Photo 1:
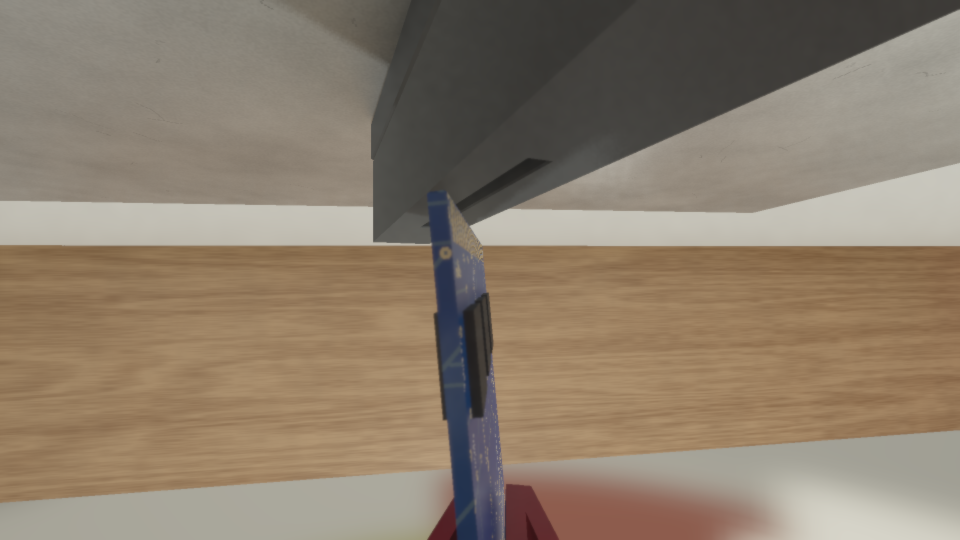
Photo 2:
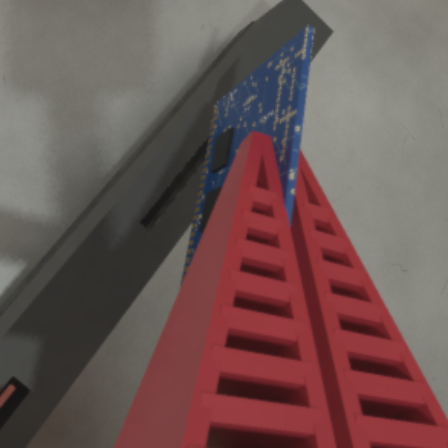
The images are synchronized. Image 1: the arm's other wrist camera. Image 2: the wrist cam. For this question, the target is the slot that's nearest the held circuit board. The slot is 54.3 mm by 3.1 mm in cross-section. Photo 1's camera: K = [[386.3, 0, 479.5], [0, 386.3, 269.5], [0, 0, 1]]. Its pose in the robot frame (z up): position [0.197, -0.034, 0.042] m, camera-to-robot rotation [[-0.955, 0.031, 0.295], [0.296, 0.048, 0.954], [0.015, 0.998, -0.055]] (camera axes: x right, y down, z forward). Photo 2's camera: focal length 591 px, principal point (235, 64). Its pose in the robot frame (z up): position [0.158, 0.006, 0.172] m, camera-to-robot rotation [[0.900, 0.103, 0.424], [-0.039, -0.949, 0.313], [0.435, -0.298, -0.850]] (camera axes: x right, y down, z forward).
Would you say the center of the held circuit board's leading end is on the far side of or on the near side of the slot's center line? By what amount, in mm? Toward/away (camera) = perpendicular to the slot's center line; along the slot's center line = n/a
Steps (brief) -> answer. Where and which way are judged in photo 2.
Photo 2: leading end at (199, 201), slot at (207, 146)
Photo 1: leading end at (467, 230), slot at (464, 205)
Let g be the gap along the axis, d the offset away from photo 2's camera, and s the offset downward in photo 2
s ≈ 12.6 mm
In photo 2 it looks -7.4 mm out along the axis: 0.43 g + 0.9 d - 0.08 s = -7.4
In photo 1 it looks 3.6 mm out along the axis: 0.98 g + 0.14 d - 0.17 s = 3.6
Solving: g = 7.4 mm, d = -10.6 mm
=> 10.6 mm to the near side
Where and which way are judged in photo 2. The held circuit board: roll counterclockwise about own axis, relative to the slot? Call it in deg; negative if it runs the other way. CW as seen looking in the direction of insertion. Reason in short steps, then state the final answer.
Across its leading end, its midline runs from (178, 312) to (217, 107)
Matched to the slot, that would run from (133, 290) to (254, 128)
So it's rolled about 26° counterclockwise
=> 26
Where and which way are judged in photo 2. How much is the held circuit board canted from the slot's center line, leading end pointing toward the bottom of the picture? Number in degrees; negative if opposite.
4
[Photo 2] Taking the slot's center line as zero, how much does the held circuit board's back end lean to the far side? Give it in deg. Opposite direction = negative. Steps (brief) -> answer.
If it were straight, the held circuit board would be seen about 23° from end-on
It's seen about 21° from end-on
Its back end leans 23 - 21 = 2° to the near side, so its leading end points to the far side
=> -2
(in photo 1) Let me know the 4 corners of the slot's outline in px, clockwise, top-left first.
(420, 227), (528, 158), (549, 161), (432, 228)
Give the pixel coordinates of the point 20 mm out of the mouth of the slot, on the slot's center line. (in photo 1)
(465, 310)
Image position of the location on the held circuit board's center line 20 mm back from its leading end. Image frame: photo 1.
(479, 365)
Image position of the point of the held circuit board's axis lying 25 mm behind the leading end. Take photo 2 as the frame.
(237, 183)
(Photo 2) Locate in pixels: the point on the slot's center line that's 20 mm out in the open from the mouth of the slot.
(240, 132)
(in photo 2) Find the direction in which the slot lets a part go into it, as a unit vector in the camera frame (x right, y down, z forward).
[-0.43, 0.30, 0.85]
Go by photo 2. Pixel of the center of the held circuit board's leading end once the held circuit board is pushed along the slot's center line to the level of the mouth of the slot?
(188, 204)
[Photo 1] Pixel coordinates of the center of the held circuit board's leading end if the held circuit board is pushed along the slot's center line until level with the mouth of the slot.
(466, 180)
